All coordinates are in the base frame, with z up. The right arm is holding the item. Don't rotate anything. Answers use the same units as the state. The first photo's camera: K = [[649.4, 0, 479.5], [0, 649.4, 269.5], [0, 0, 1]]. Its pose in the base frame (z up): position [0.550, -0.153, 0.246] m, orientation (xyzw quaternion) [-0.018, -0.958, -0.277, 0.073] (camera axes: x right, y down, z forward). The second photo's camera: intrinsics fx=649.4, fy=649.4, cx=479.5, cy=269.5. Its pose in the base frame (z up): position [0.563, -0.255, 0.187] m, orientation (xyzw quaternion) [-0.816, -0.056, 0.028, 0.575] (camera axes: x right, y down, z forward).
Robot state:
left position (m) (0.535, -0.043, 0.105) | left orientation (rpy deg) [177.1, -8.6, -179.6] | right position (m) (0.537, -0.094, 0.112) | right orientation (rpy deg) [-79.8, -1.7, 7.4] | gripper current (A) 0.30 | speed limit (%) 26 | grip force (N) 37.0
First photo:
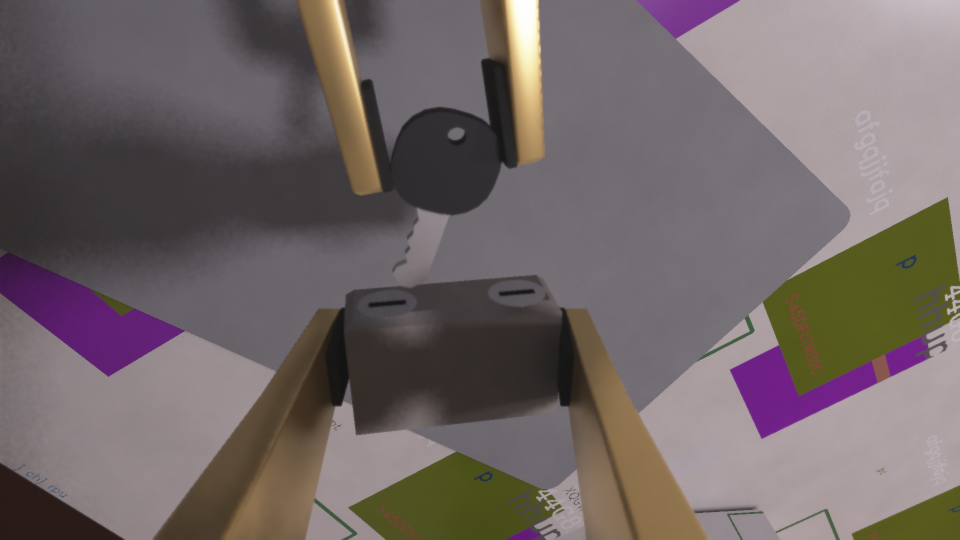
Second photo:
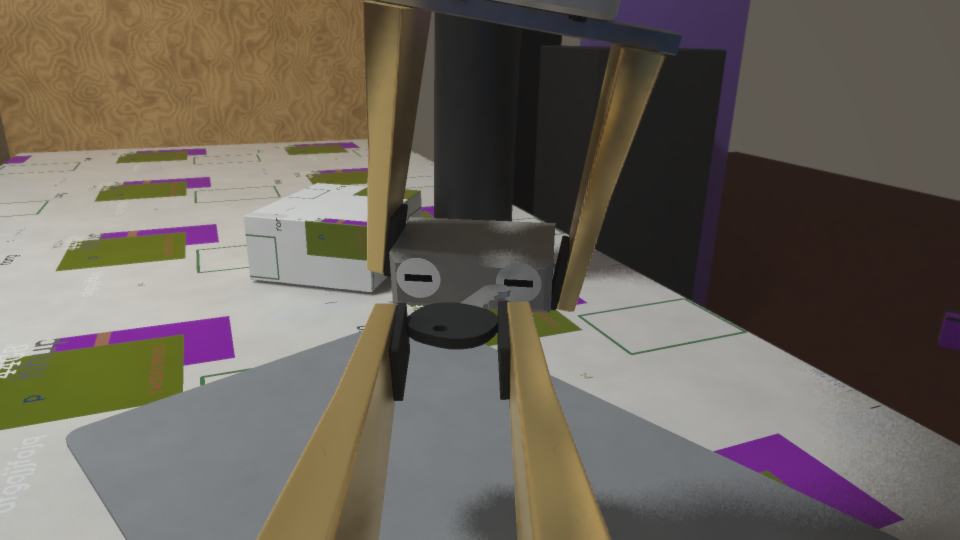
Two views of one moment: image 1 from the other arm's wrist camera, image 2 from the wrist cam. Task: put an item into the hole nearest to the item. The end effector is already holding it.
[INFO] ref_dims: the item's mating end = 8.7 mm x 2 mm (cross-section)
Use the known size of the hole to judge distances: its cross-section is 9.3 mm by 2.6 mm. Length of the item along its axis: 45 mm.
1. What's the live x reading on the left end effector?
0.535
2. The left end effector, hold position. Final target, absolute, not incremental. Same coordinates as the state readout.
(0.535, -0.043, 0.105)
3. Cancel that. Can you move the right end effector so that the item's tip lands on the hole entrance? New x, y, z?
(0.542, -0.089, 0.112)
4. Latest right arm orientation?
[-79.8, -1.7, 7.4]
